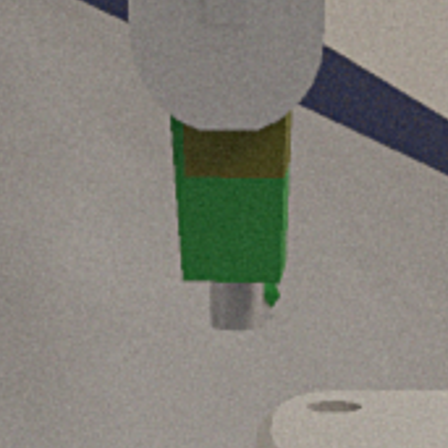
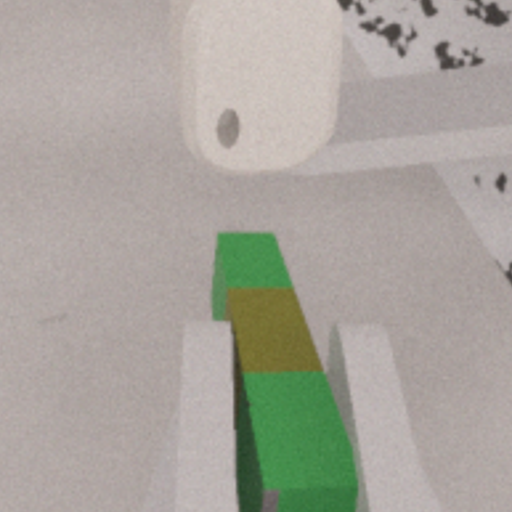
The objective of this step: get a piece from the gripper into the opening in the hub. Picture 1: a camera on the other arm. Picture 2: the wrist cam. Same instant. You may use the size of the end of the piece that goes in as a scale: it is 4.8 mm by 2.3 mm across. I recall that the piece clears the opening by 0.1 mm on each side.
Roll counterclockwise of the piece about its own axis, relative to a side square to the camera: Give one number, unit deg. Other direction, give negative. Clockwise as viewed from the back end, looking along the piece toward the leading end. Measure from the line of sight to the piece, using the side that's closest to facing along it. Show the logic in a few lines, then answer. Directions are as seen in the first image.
Across its leading end, its midline runs from [210, 325] to [262, 327]
Square to the camera, that would run from [210, 327] to [262, 325]
So it's rolled about 8° clockwise
Final answer: -8

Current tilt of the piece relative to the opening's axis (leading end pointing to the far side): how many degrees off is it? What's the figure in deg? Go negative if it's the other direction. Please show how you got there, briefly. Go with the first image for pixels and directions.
Leading end at [236, 326]
10 mm back along its center line: [234, 219]
If it were straight, that would be at [234, 219]
The difference has a component of 0.0 px to the near side
At about 3.09 px/mm, that's 0.0 / 3.09 = 0.0 mm
Its back end leans asin(0.0 / 10) = 0° that way
Final answer: 0

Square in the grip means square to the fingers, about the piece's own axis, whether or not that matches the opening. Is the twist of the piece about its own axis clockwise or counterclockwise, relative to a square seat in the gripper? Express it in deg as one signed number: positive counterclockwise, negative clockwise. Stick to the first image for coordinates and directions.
-3

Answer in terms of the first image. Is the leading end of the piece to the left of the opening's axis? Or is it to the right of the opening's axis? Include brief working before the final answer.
Leading end at [236, 326], opening at [333, 406]
Gap along the axis ≈ 7.9 mm
Pushed straight in, it lands at [237, 406]
Its miss has a component of 95.8 px left
Scale that way ≈ 10.83 px/mm
Offset = 95.8 / 10.83 = 8.8 mm
Final answer: left
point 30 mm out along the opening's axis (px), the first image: [337, 82]
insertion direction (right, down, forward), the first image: [-0.01, 0.96, 0.28]
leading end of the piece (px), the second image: [234, 237]
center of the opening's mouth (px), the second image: [228, 128]
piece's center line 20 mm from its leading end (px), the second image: [265, 367]
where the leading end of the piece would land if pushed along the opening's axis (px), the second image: [225, 196]

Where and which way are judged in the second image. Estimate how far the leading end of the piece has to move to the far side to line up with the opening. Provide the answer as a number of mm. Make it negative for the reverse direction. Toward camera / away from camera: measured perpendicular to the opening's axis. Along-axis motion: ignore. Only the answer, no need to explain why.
-8.6

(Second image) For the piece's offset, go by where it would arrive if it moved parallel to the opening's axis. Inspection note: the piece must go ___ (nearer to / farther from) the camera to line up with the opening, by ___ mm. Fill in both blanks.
Nearer to, 8.6 mm
